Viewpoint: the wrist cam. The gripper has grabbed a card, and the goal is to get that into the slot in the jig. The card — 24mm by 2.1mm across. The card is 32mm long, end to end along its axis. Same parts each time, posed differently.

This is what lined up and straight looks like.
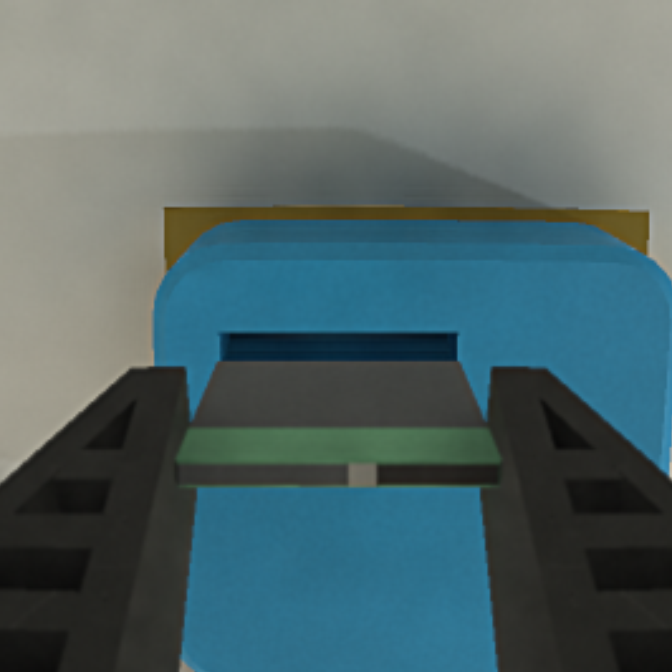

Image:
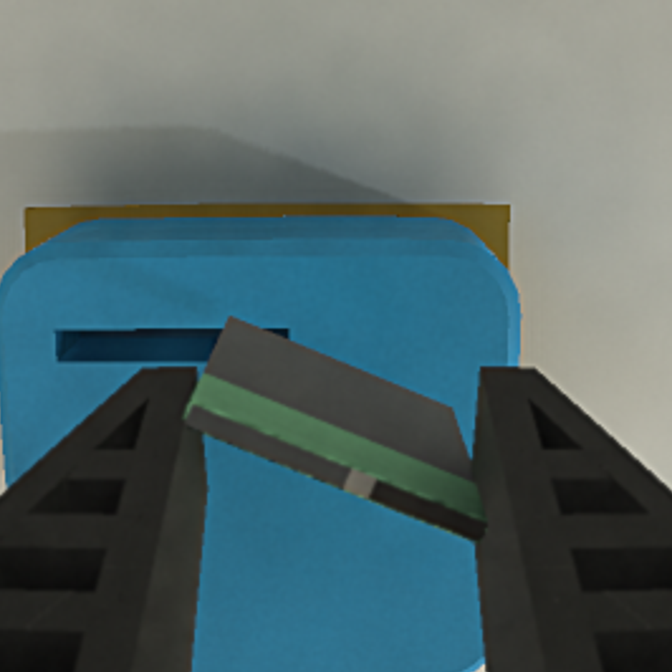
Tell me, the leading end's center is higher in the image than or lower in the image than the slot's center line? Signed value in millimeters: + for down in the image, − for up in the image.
0.4
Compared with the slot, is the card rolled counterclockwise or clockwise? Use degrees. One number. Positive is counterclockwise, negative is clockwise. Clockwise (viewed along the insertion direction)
-23
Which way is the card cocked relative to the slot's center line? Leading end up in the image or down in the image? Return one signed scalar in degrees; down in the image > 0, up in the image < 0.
0
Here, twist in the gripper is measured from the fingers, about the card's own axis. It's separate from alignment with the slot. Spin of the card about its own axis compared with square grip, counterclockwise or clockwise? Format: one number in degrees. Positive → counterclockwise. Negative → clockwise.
-23
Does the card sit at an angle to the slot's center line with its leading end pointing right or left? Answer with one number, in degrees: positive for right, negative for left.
0
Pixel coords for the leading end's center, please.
x=338, y=370

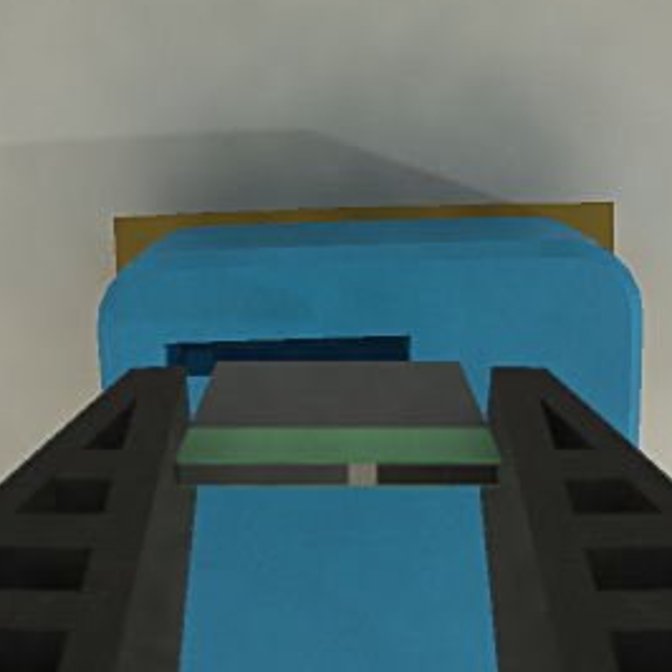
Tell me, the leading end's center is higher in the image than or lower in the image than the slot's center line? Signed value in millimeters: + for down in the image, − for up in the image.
0.1
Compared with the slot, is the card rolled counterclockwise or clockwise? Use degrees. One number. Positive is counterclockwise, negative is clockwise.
-2
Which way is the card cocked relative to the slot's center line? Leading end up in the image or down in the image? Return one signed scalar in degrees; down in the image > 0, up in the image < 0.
0
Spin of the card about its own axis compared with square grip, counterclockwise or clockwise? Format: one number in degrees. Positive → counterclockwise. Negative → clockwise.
0
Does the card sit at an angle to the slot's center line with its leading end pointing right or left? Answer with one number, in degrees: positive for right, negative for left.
0
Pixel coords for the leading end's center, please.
x=338, y=371

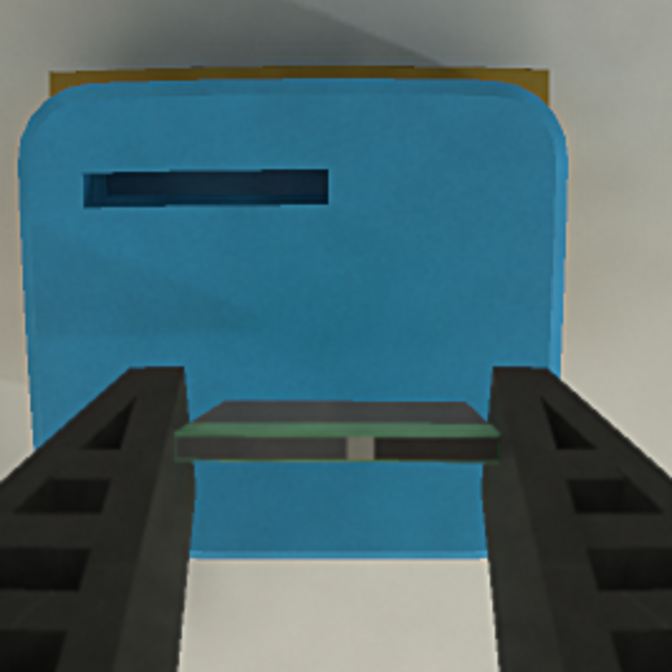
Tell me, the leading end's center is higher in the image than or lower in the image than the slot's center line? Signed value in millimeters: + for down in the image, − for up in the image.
21.5
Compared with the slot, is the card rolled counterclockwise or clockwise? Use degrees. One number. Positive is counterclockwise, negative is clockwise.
0
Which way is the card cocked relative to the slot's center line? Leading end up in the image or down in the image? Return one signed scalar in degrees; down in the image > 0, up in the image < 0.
11
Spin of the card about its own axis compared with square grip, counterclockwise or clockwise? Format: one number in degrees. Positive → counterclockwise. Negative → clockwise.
0
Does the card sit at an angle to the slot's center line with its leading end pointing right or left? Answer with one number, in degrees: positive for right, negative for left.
1
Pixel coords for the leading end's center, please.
x=345, y=411

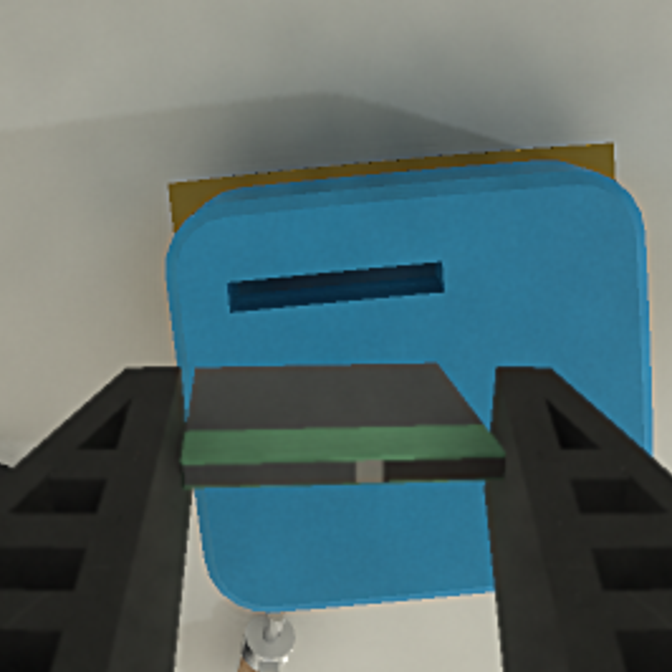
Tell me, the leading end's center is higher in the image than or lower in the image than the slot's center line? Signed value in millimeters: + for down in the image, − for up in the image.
4.8
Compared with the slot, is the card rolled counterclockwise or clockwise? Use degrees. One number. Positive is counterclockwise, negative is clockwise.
-6
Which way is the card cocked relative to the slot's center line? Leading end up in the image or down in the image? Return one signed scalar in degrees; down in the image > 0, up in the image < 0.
1
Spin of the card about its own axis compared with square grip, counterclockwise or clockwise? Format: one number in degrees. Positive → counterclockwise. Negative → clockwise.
0
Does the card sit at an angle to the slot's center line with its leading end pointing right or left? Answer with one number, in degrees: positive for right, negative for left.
-5
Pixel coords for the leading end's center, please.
x=316, y=374

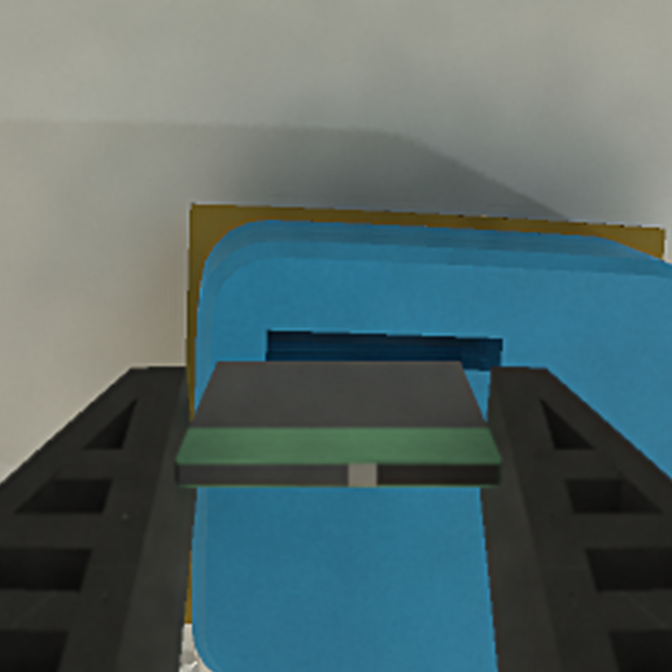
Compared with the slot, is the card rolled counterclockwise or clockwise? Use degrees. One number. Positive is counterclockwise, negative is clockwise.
3
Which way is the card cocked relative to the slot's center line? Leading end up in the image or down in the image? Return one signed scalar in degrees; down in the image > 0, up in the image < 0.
-1
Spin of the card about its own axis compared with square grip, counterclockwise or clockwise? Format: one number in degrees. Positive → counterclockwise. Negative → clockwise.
0
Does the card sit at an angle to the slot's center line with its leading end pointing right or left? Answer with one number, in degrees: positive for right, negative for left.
5
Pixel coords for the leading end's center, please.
x=338, y=370

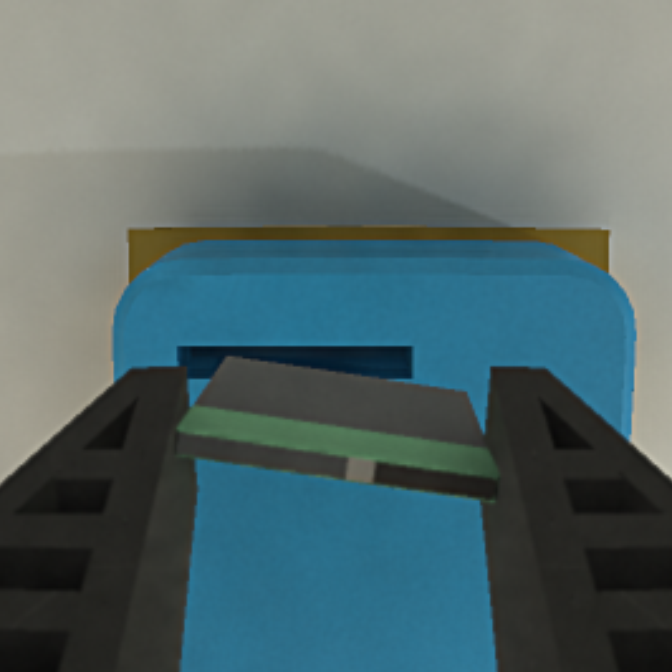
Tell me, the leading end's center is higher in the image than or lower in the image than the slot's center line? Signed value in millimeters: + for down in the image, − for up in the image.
0.0
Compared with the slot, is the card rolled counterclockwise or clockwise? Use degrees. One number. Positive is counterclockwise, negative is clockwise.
-8
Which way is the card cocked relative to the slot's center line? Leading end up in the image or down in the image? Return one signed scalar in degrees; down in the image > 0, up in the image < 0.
1
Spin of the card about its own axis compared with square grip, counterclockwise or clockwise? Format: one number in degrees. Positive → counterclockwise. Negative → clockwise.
-8
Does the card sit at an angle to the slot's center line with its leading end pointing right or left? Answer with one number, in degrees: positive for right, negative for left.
2
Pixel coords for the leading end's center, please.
x=345, y=383
